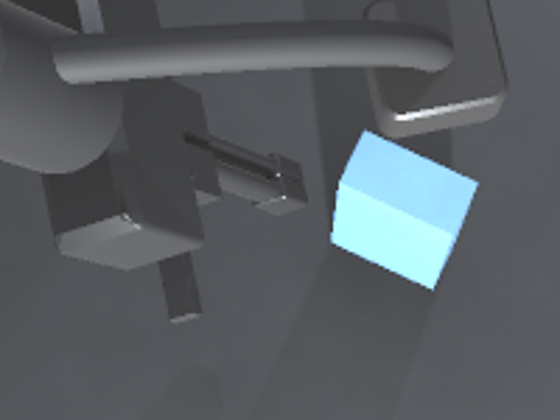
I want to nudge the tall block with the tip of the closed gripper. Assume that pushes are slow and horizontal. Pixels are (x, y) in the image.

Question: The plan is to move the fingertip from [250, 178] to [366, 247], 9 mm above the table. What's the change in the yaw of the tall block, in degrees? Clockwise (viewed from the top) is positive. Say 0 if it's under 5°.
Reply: -28
